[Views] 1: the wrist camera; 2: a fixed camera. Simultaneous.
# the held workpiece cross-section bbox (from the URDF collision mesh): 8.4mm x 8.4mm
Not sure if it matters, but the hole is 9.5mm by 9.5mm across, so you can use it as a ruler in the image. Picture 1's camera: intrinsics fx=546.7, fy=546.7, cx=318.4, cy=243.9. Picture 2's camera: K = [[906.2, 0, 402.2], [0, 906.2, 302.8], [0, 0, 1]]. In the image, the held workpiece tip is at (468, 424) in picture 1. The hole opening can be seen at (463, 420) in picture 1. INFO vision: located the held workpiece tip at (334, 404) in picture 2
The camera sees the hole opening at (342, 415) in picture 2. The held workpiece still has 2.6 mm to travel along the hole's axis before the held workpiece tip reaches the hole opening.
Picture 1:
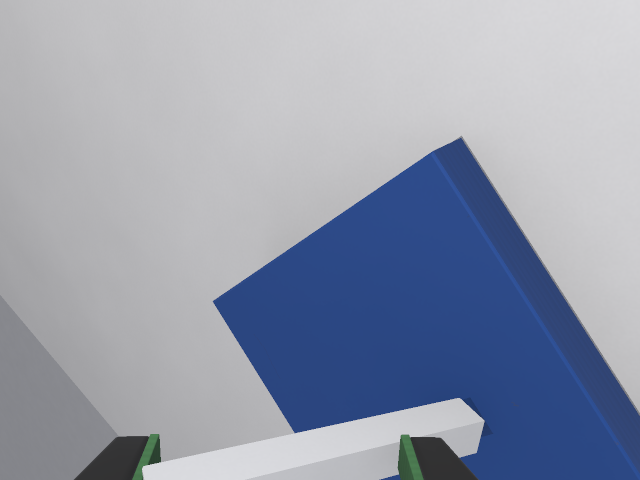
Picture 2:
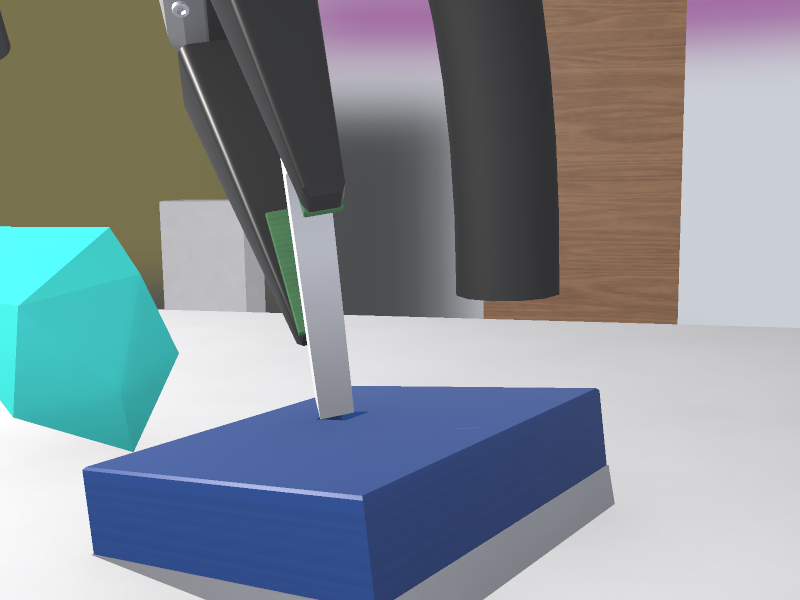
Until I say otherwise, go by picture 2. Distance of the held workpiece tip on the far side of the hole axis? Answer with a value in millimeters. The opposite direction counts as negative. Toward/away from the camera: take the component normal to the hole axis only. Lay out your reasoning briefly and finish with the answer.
Picture 2: leading end at (334, 404), hole at (342, 415)
Picture 1: leading end at (468, 424), hole at (463, 420)
Let g be the gap along the axis, d the offset away from picture 2's camera, and s the offset to the right in picture 2
s ≈ -1.8 mm
In picture 2 it looks 2.9 mm out along the axis: 0.98 g + 0.18 d = 2.9
In picture 1 it looks 1.3 mm across the axis (right is positive): 0.99 d + 0.12 s = 1.3
Solving: g = 2.7 mm, d = 1.5 mm
Answer: +1.5
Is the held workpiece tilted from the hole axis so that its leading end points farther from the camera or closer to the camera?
Farther
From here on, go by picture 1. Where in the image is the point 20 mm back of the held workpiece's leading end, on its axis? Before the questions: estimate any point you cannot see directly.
(392, 443)
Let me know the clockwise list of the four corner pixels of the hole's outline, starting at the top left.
(435, 408), (470, 397), (493, 433), (457, 443)
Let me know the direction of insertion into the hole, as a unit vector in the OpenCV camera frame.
[0.51, -0.30, 0.81]
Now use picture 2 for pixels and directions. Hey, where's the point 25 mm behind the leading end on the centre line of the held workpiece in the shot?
(324, 327)
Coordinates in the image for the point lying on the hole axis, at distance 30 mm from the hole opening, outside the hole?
(328, 294)
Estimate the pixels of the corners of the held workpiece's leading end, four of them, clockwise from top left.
(314, 396), (347, 390), (354, 413), (320, 420)
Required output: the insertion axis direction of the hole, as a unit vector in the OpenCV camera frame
[0.11, 0.99, 0.07]
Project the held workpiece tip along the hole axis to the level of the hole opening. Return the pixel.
(335, 415)
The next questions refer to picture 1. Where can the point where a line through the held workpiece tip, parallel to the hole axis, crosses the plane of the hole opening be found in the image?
(472, 417)
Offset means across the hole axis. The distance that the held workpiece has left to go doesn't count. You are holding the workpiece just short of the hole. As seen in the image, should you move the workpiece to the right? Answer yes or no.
No
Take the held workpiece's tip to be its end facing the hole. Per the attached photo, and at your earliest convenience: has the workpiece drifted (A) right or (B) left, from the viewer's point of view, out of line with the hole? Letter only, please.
A
